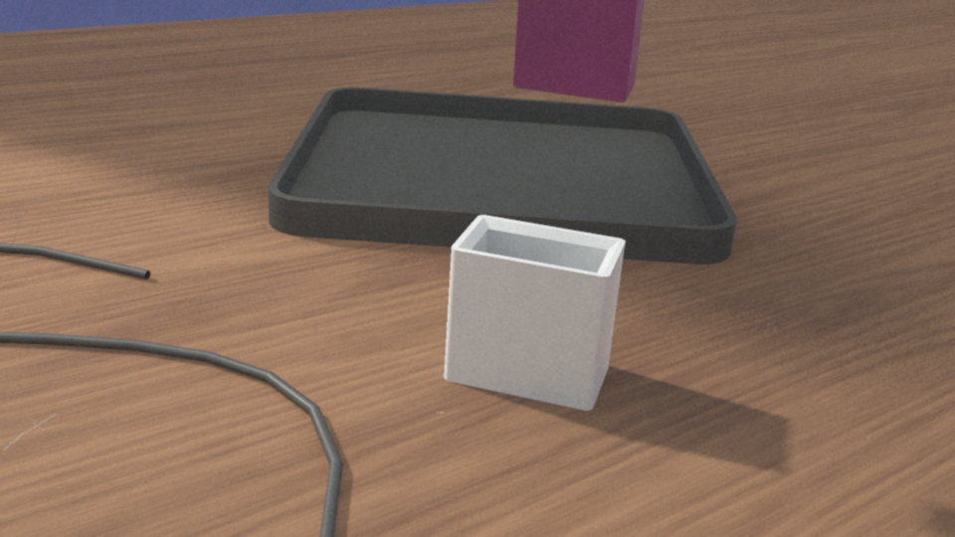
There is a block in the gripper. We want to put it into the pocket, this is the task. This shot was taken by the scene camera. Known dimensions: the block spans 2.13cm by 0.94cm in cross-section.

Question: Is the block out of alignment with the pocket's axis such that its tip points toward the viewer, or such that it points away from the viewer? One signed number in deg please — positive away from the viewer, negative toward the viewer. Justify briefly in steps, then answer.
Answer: If it were straight, the block would be seen about 76° from end-on
It's seen about 72° from end-on
Its top leans 76 - 72 = 4° toward the viewer, so its tip points away from the viewer
Answer: 4
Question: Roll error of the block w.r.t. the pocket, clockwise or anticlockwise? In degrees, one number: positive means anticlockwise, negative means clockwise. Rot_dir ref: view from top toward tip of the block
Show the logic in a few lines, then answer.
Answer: Across its tip, its midline runs from (522, 81) to (626, 96)
Matched to the pocket, that would run from (522, 81) to (626, 96)
So it's rolled about 0°
Answer: 0
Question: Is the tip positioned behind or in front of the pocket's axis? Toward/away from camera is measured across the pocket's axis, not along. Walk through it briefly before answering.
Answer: Tip at (573, 88), pocket at (540, 244)
Gap along the axis ≈ 35.1 mm
Pushed straight in, it lands at (556, 258)
Its miss has a component of 12.4 px toward the viewer
Scale that way ≈ 1.92 px/mm
Offset = 12.4 / 1.92 = 6.5 mm
Answer: In front
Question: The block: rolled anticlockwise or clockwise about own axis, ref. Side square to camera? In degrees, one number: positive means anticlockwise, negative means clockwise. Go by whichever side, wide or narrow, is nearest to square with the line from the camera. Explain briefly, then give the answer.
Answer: Across its tip, its midline runs from (522, 81) to (626, 96)
Square to the camera, that would run from (520, 84) to (627, 93)
So it's rolled about 11° clockwise
Answer: -11
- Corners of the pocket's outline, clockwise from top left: (488, 221), (609, 242), (596, 269), (468, 246)
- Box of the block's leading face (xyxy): [516, 75, 630, 102]
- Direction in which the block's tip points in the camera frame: [-0.05, 0.88, 0.47]
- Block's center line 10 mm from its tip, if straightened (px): (579, 36)
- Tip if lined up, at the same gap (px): (556, 79)
